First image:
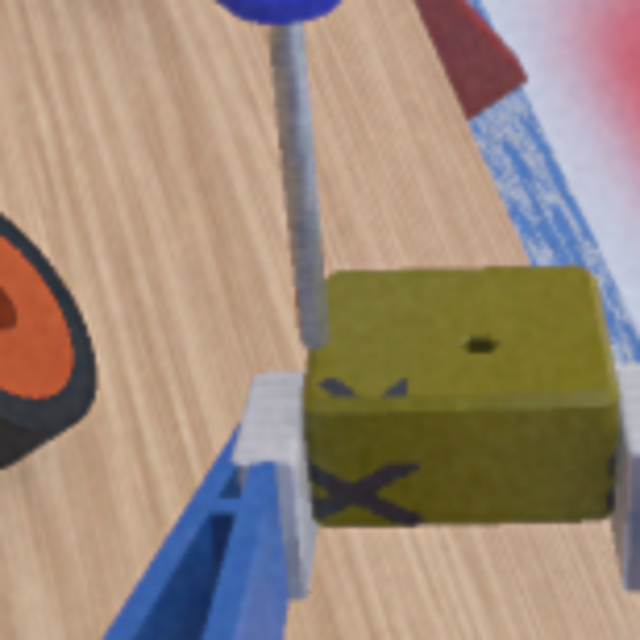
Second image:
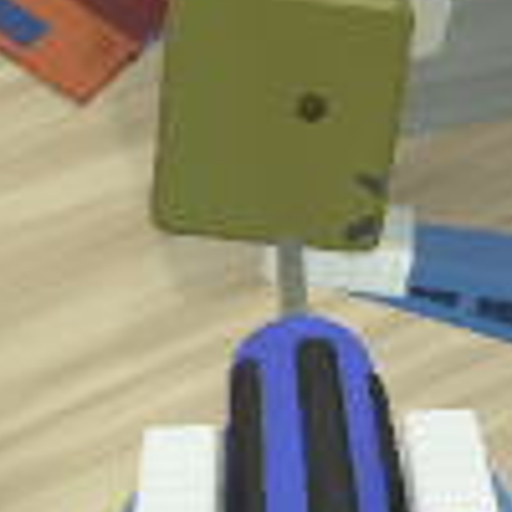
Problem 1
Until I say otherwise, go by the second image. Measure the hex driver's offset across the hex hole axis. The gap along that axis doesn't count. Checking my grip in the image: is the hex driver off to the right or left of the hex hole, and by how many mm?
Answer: Left, 4 mm

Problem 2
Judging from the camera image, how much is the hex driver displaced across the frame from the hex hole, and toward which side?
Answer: 4 mm toward the left

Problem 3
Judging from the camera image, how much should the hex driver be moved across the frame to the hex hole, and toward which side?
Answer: 4 mm toward the right

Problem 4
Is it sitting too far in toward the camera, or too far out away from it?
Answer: Too far out away from it
